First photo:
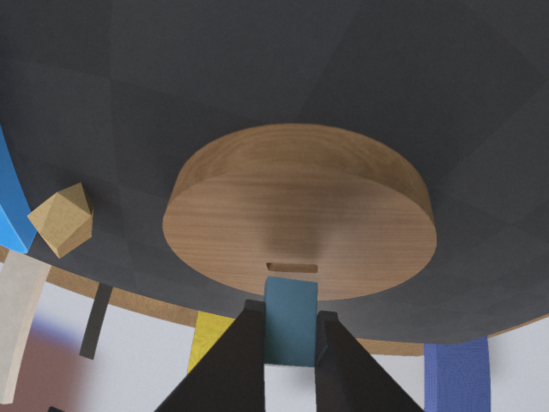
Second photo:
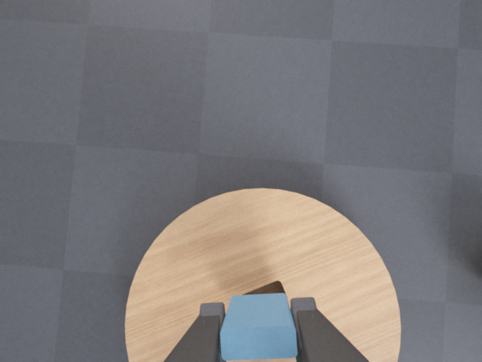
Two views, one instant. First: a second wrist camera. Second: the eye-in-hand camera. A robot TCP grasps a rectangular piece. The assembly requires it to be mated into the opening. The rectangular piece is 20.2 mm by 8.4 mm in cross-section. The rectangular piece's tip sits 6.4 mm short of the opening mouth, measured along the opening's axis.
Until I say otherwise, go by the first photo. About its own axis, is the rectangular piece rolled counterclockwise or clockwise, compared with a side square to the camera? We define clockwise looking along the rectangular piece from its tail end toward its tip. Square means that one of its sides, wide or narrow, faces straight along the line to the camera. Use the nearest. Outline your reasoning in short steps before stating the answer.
Across its tip, its midline runs from [266, 279] to [315, 285]
Square to the camera, that would run from [265, 281] to [316, 283]
So it's rolled about 13° clockwise
Answer: Clockwise
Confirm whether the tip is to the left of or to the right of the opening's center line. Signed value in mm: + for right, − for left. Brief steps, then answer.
Tip at [291, 282], opening at [292, 268]
Gap along the axis ≈ 6.4 mm
Pushed straight in, it lands at [292, 268]
Its miss has a component of 0.2 px right
Scale that way ≈ 2.47 px/mm
Offset = 0.2 / 2.47 = 0.1 mm
Answer: +0.1
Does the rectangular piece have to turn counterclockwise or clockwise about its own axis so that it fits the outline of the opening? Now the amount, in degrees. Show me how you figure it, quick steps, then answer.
Across its tip, its midline runs from [266, 279] to [315, 285]
Matched to the opening, that would run from [266, 282] to [316, 283]
So it's rolled about 19° clockwise
Answer: 19° counterclockwise
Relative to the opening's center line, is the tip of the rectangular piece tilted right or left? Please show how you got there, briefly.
Tip at [291, 282]
30 mm back along its center line: [286, 357]
If it were straight, that would be at [284, 357]
The difference has a component of 2.4 px right
At about 2.75 px/mm, that's 2.4 / 2.75 = 0.9 mm
Its tail end leans asin(0.9 / 30) = 2° that way, so its tip points left
Answer: Left
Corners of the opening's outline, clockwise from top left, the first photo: [265, 262], [317, 264], [317, 273], [268, 271]
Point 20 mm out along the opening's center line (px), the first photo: [287, 315]
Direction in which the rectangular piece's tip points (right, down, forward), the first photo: [0.08, -0.83, 0.56]
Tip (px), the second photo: [259, 306]
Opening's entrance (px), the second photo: [259, 300]
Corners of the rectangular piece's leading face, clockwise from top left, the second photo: [230, 295], [286, 292], [288, 316], [231, 319]
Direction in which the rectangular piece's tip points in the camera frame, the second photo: [0.06, 0.05, 1.00]
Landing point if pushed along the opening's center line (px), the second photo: [258, 301]
